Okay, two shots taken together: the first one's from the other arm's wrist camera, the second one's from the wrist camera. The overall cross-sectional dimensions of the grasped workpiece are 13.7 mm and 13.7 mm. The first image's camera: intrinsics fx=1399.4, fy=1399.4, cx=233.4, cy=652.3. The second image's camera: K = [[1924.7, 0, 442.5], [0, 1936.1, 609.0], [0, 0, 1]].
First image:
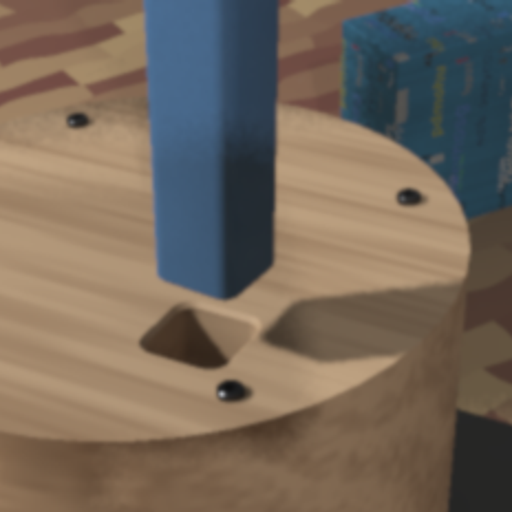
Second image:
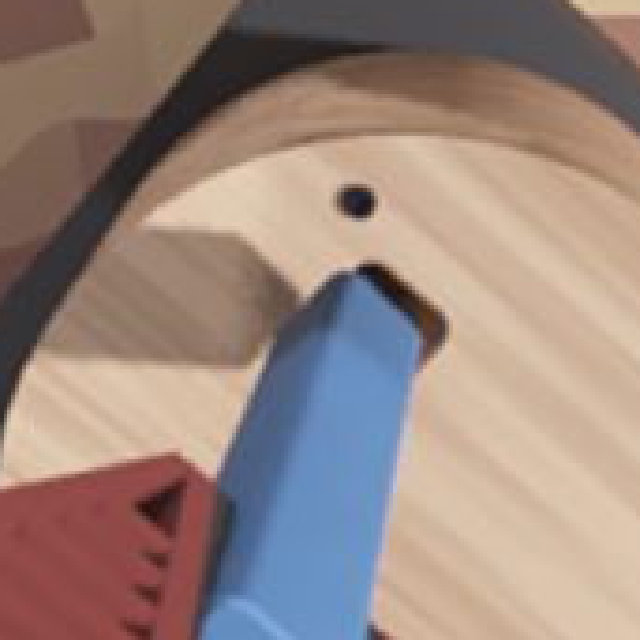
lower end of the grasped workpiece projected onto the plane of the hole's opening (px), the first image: [220, 340]
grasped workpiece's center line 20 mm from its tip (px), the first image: [214, 138]
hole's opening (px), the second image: [373, 331]
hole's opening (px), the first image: [200, 334]

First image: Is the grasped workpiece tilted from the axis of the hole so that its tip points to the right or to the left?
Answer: left

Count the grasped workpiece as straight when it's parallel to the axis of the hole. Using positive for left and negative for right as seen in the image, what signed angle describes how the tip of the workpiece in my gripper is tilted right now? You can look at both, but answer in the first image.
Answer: 2°
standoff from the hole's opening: 12 mm
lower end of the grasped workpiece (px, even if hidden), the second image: [347, 340]

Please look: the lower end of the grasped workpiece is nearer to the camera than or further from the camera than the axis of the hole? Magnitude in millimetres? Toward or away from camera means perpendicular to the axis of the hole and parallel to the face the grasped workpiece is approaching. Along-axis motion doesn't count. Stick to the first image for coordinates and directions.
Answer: nearer, 2 mm

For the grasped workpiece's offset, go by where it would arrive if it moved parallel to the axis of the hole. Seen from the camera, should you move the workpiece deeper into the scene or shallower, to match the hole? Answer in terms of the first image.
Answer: Deeper

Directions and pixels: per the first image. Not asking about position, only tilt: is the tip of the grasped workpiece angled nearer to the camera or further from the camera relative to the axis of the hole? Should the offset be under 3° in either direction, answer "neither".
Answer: neither
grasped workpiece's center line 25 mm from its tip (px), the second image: [326, 410]
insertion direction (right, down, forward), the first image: [0.04, 0.69, 0.72]
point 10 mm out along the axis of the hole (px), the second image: [370, 356]
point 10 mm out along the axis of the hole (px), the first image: [196, 275]
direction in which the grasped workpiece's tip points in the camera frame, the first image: [0.00, 0.69, 0.72]
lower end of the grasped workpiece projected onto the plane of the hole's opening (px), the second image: [352, 311]
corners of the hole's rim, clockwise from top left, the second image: [367, 253], [452, 327], [379, 407], [294, 336]
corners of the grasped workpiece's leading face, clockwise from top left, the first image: [154, 278], [203, 239], [276, 263], [229, 303]

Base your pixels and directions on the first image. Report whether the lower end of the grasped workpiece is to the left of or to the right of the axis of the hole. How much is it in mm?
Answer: right, 3 mm
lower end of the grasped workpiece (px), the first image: [215, 270]

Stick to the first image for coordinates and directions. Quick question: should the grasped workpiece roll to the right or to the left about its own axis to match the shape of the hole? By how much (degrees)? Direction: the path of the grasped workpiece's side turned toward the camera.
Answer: right, 3°

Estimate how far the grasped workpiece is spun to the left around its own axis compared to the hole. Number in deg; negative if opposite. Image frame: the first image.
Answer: 3

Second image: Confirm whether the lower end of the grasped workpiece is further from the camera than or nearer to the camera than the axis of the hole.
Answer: nearer

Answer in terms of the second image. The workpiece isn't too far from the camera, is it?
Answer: No, it isn't.

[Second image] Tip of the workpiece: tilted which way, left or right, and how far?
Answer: 2° to the right
